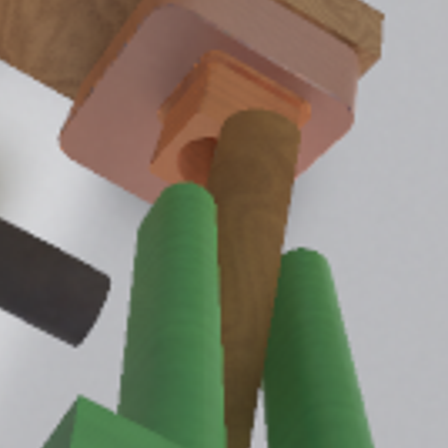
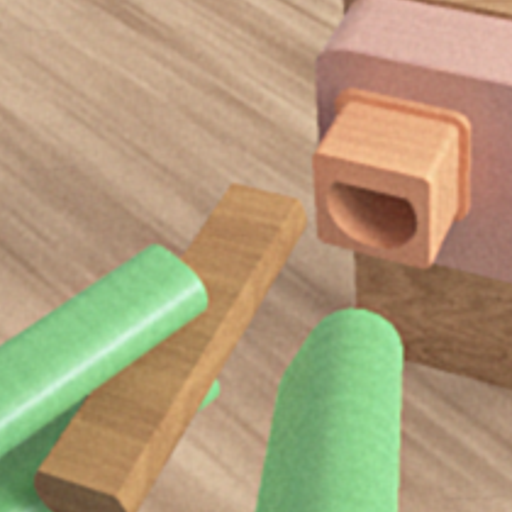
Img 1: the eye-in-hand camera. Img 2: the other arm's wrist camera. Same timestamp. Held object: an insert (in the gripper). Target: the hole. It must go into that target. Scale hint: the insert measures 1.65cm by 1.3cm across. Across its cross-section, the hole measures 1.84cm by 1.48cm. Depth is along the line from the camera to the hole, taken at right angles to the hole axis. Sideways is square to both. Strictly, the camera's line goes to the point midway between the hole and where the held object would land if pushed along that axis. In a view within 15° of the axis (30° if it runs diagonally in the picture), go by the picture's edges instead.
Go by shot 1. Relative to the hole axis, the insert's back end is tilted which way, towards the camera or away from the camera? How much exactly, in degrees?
0 degrees
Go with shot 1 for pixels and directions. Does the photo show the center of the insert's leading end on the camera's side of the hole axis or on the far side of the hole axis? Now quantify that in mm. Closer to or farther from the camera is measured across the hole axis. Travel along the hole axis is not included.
camera's side, 17.8 mm
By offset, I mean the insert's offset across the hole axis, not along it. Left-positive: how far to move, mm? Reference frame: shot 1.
7.2 mm
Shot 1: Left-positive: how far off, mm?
-7.2 mm
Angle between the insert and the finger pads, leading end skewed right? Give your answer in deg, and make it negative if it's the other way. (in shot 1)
0
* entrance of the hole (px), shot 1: [218, 168]
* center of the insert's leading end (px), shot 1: [262, 140]
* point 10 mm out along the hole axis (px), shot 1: [209, 205]
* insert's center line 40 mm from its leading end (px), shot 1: [224, 320]
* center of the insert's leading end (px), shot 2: [266, 208]
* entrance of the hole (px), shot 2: [371, 211]
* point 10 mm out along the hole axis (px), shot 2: [352, 247]
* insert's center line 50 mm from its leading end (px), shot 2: [140, 408]
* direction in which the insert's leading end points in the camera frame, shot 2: [0.35, -0.56, 0.75]
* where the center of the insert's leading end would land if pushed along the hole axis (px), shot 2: [279, 189]
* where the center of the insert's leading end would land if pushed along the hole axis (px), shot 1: [266, 119]
